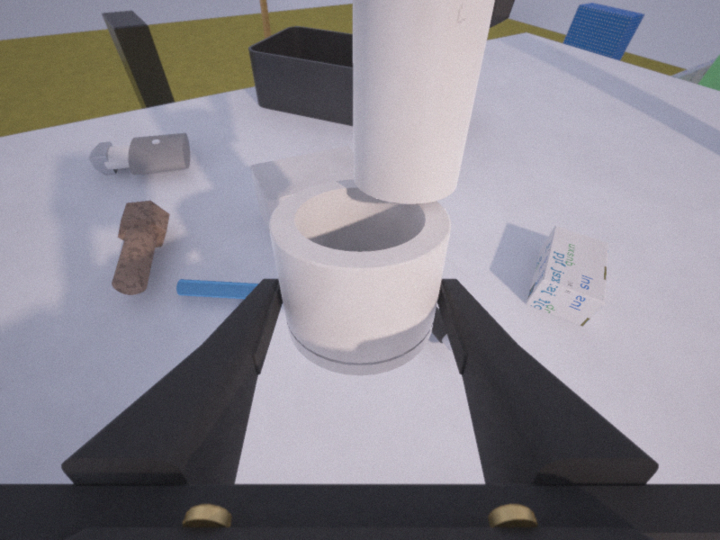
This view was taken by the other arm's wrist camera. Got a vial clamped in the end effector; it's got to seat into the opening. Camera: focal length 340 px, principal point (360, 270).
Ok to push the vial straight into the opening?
Not yet. Swing the vial's back end 2.2 degrees farther from the camera, pivoting on its tip. Shift the vial 11.0 mm left and 17.3 mm closer to the camera. Then slide it straight in.
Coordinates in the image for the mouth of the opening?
(360, 214)
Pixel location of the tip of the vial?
(404, 181)
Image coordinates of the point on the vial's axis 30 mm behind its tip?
(416, 54)
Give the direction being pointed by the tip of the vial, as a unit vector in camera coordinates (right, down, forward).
[-0.01, 0.77, 0.64]
